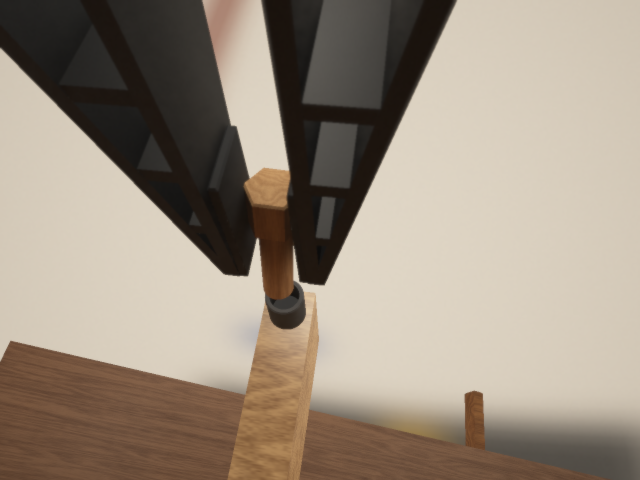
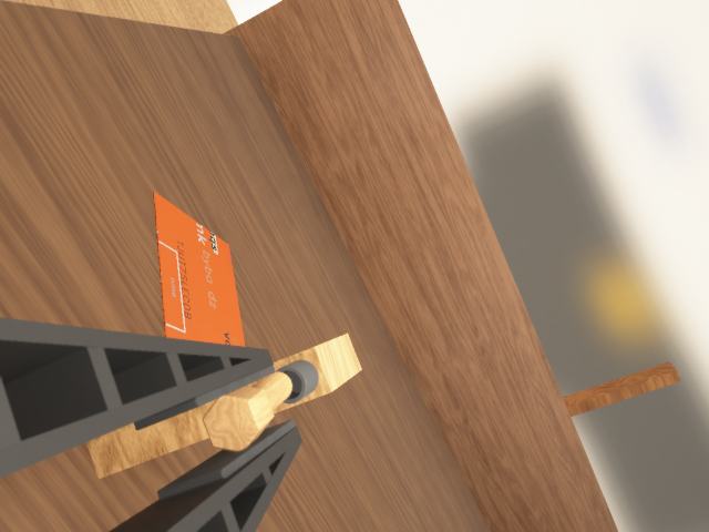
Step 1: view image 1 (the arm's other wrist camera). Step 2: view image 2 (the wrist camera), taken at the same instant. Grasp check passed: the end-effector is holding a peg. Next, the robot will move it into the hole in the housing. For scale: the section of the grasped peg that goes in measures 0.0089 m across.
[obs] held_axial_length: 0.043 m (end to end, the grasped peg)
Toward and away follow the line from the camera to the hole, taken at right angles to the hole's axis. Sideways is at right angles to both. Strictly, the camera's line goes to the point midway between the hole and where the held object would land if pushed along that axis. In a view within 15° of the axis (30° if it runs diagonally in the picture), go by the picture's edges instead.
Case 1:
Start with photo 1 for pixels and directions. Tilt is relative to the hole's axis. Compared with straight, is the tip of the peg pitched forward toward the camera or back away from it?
The tip is pitched forward toward the camera.
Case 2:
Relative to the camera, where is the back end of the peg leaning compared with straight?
Away from the camera
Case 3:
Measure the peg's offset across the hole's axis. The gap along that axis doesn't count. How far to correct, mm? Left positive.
-1.3 mm
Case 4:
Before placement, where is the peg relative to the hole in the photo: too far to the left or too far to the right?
It's too far to the left.
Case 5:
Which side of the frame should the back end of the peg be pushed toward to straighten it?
Left
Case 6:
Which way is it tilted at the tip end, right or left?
left
